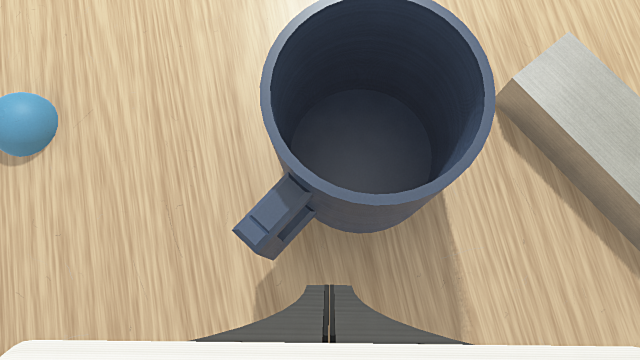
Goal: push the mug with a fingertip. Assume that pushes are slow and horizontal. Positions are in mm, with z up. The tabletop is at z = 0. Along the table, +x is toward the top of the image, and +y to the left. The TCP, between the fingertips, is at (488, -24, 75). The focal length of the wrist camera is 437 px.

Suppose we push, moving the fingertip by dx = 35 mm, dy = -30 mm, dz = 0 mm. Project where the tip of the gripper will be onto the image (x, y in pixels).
(419, 185)

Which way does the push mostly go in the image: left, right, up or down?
up

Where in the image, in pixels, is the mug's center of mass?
(356, 145)

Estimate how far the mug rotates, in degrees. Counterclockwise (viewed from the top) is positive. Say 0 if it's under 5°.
14
